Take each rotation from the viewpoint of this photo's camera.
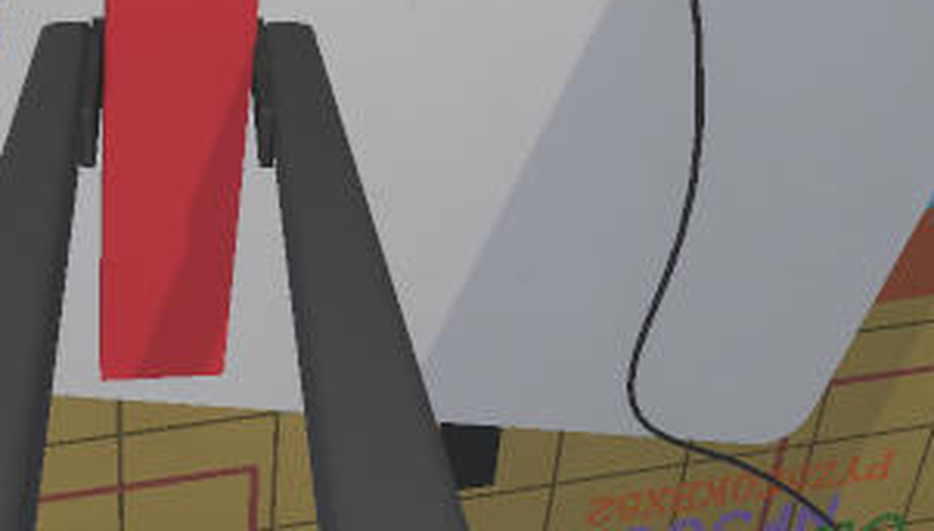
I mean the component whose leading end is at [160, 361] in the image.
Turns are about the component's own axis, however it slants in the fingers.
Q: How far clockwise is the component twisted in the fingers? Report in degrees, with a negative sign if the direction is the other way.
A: -6
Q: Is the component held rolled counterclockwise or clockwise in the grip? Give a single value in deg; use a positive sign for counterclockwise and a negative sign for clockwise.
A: 6
